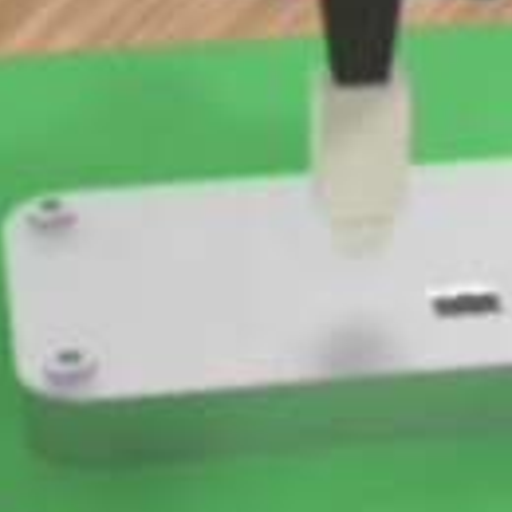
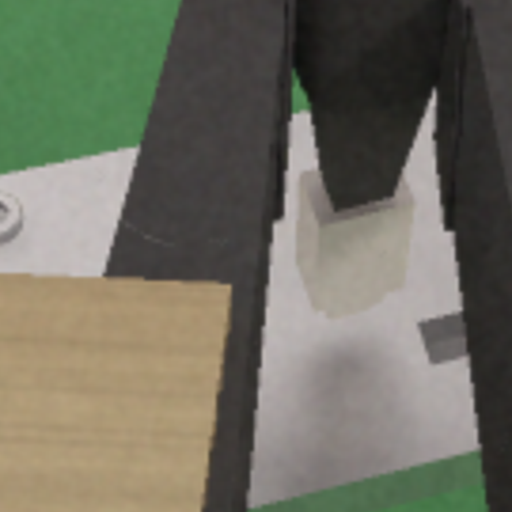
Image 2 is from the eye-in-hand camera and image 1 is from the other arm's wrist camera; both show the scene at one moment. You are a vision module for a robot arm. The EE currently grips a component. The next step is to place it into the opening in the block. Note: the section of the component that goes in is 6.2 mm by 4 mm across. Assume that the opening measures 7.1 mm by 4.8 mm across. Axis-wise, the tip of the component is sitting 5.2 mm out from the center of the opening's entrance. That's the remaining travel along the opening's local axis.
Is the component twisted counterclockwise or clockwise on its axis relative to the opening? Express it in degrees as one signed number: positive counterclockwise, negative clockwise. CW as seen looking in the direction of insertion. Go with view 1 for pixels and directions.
2.6

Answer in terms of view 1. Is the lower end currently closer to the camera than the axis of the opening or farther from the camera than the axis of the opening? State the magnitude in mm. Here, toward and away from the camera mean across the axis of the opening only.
Farther, 1.3 mm

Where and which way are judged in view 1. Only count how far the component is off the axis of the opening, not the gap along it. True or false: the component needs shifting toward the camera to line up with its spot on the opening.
True

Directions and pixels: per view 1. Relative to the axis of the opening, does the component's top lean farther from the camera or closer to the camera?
Farther

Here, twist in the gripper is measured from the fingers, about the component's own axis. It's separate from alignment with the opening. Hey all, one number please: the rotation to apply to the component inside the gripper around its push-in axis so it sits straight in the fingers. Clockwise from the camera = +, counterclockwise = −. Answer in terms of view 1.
20.2°

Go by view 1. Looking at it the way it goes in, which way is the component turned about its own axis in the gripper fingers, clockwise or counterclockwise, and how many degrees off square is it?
20.2° counterclockwise
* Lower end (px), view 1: (359, 253)
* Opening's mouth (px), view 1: (466, 302)
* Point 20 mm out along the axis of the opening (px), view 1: (470, 137)
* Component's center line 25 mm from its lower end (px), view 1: (359, 36)
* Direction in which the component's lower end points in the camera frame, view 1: [-0.01, 0.83, 0.55]
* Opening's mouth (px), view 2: (458, 334)
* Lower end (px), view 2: (346, 306)
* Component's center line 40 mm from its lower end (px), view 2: (368, 52)
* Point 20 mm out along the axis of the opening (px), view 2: (478, 232)
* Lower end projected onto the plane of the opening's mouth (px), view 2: (344, 330)
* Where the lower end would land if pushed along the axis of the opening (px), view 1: (359, 294)

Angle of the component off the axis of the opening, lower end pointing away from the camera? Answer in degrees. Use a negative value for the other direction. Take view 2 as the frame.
-2.5

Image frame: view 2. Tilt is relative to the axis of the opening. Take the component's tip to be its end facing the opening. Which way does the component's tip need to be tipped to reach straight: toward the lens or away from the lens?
Away from the lens, by 2.5°.
